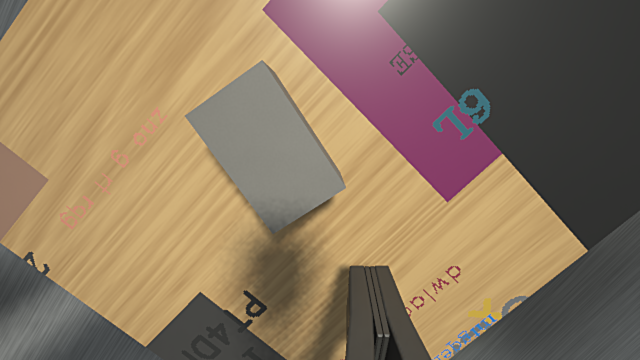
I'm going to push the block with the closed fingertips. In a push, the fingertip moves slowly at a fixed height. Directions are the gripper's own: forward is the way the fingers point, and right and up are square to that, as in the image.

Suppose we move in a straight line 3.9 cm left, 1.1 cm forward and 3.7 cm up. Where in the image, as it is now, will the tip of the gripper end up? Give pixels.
(263, 192)

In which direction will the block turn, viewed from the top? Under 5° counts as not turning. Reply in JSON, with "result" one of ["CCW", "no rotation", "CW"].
{"result": "CW"}
